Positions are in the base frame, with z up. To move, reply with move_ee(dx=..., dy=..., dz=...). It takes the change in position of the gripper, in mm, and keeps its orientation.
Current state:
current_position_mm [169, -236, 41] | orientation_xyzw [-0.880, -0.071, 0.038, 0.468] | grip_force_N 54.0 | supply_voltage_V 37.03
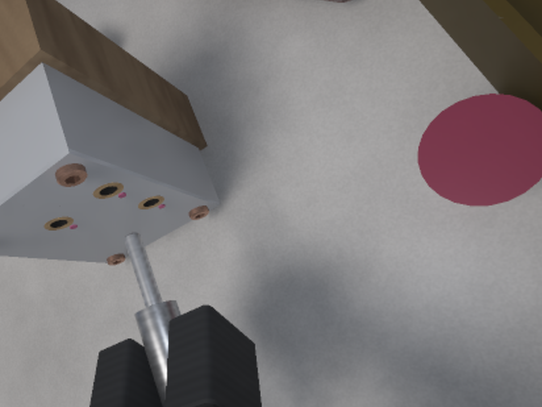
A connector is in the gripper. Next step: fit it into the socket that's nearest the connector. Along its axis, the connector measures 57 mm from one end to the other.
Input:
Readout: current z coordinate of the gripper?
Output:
41 mm
